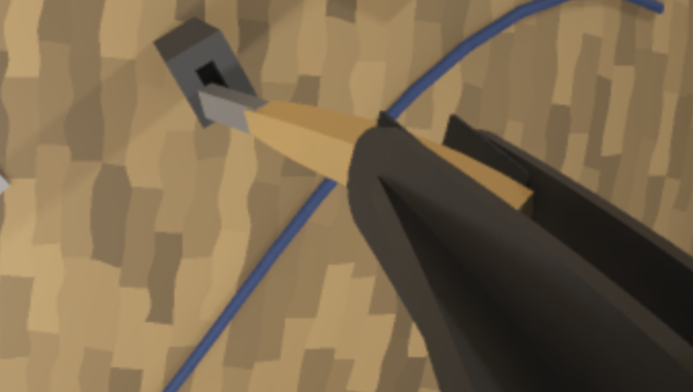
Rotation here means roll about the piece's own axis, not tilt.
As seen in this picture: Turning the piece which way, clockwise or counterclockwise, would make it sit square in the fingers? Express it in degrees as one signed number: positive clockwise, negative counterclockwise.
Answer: 24
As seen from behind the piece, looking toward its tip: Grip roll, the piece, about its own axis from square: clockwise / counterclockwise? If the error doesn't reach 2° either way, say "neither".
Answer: Counterclockwise
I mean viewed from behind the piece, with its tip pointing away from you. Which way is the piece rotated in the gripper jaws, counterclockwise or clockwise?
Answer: Counterclockwise
